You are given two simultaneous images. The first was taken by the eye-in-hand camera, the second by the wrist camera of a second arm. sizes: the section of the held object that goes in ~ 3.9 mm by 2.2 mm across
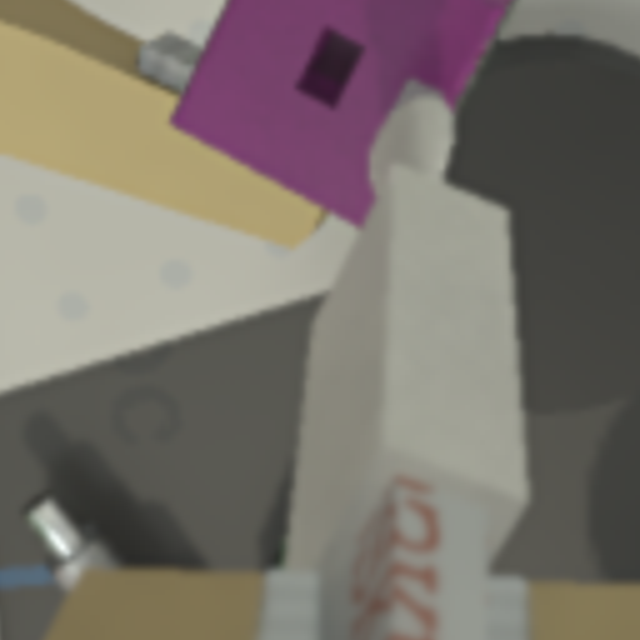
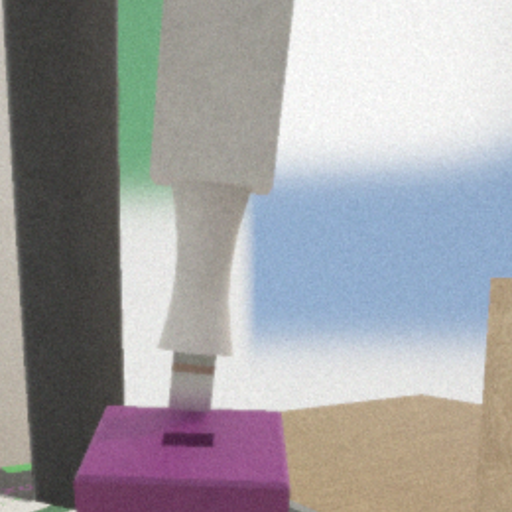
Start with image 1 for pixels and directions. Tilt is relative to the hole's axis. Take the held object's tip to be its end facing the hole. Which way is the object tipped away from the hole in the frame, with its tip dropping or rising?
rising

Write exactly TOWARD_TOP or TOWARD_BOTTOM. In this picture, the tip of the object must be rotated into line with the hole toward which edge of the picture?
TOWARD_BOTTOM

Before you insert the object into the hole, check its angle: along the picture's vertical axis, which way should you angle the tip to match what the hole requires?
Down

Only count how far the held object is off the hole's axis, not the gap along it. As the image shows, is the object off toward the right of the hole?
Yes

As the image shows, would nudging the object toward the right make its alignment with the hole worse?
Yes

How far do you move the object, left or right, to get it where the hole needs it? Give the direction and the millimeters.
5.2 mm left

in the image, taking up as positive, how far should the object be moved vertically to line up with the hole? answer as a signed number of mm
+2.4 mm

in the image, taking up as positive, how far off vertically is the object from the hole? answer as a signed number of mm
-2.4 mm

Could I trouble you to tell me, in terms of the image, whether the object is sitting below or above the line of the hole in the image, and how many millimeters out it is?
Below, 2.4 mm

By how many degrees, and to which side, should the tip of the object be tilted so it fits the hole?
10° to the right

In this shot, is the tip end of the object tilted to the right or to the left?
It's tilted to the left.

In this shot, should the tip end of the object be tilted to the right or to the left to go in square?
It should be tilted to the right.
